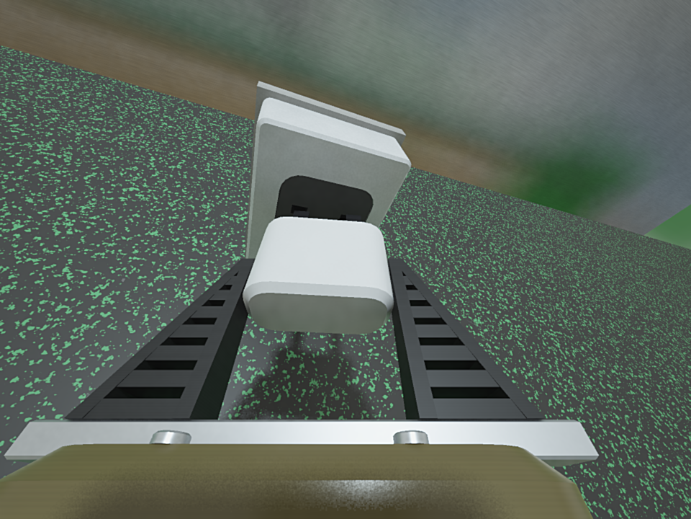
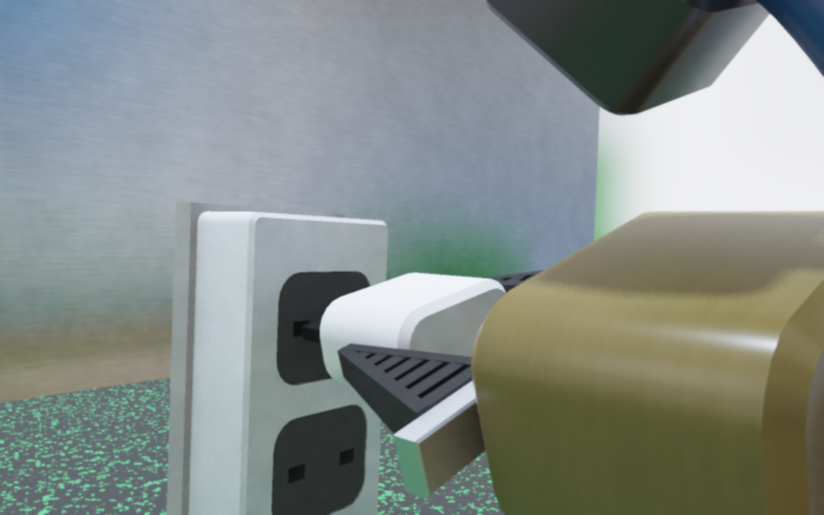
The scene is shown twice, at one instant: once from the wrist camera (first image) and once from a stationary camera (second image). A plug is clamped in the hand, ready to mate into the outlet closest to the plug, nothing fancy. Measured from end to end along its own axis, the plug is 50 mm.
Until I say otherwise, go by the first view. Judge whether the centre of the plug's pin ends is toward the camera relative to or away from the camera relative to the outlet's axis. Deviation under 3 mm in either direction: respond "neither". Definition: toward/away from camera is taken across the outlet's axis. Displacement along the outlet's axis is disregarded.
neither

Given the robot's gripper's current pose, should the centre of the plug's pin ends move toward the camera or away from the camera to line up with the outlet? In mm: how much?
away, 1.8 mm

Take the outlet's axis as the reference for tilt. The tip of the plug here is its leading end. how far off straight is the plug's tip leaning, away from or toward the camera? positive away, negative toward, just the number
+3.1°

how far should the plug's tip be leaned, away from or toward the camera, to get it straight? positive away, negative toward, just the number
-3.1°

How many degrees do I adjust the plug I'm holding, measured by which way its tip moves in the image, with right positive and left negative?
-7.6°

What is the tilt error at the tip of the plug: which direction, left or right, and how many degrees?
Right, 7.6°

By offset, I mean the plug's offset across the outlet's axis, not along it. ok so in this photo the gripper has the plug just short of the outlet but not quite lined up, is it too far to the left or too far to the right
too far to the right

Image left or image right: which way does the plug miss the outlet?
Image right

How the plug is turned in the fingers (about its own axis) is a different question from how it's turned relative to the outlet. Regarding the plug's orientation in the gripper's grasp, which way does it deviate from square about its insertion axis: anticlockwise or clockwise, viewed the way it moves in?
Clockwise

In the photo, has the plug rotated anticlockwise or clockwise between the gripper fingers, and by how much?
It has rotated 5.1° clockwise between the fingers.

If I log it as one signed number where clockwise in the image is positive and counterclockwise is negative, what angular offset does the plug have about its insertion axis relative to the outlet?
-13.6°

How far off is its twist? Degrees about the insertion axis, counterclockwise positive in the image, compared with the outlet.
+13.6
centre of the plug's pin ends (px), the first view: (327, 216)
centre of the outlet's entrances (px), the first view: (323, 215)
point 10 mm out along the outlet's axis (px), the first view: (325, 229)
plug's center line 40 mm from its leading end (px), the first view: (321, 289)
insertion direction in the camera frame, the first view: [-0.13, -0.73, 0.67]
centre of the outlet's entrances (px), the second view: (327, 325)
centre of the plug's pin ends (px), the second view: (338, 319)
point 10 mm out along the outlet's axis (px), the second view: (352, 329)
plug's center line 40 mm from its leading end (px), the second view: (436, 334)
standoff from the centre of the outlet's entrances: 3.6 mm
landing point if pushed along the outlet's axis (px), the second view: (330, 317)
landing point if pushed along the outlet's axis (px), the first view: (326, 211)

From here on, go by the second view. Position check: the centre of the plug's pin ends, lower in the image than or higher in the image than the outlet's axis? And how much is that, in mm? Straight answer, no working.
higher, 2.4 mm

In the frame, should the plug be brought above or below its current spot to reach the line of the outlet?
Below

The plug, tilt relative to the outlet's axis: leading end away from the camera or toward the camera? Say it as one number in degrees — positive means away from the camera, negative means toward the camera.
+8.1

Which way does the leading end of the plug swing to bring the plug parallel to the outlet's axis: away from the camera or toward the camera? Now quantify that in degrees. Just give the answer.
toward, 8.1°
